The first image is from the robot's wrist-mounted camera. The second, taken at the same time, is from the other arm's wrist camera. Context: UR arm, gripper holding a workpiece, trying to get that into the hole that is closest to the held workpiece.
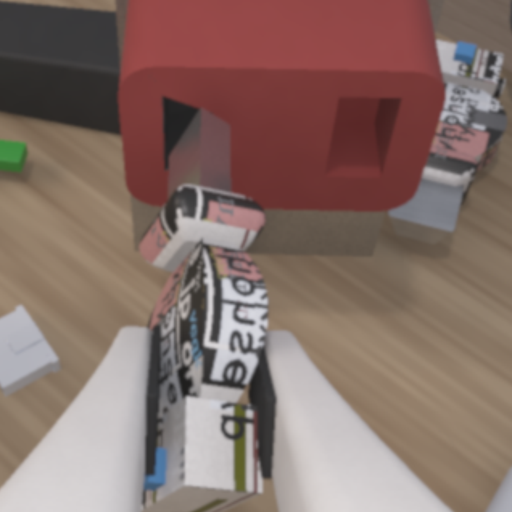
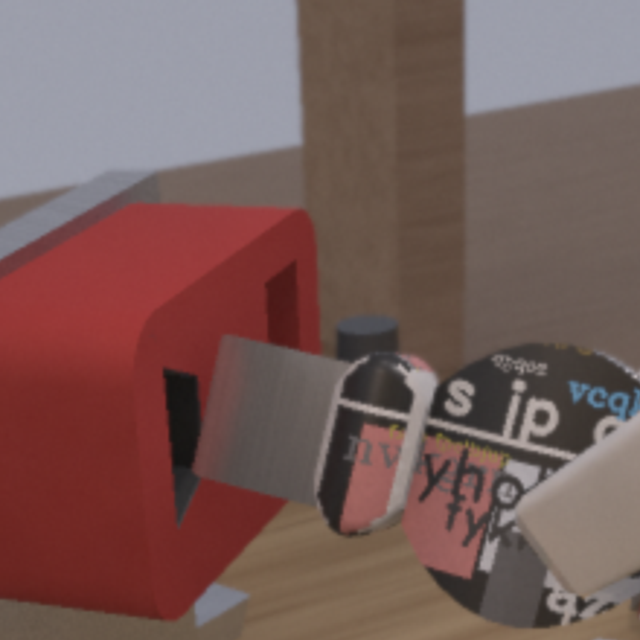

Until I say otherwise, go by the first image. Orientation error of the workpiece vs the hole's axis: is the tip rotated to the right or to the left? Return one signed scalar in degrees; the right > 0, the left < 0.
-1
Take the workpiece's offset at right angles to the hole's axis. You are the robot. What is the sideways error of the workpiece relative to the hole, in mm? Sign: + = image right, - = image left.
+3.1 mm
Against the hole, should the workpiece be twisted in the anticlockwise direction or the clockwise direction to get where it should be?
anticlockwise
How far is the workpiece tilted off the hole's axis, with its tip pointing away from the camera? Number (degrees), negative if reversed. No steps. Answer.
-10
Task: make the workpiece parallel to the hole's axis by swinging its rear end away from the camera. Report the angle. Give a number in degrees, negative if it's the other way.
-10
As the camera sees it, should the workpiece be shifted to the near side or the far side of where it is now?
the far side
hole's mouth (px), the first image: (187, 135)
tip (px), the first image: (202, 135)
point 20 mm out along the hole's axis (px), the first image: (184, 206)
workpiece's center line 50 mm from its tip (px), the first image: (198, 355)
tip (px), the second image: (215, 404)
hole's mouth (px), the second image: (186, 436)
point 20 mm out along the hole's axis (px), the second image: (322, 449)
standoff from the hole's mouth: 3.4 mm
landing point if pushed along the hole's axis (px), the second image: (193, 402)
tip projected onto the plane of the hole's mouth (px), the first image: (202, 123)
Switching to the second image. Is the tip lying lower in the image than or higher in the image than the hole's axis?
higher
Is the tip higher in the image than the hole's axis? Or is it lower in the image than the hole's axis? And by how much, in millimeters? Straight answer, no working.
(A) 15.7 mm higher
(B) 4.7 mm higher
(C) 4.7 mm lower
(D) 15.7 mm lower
B
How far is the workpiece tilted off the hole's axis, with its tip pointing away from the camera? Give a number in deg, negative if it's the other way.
-4
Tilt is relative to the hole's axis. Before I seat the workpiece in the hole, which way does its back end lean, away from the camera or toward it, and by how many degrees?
Away from the camera, by 4 degrees.
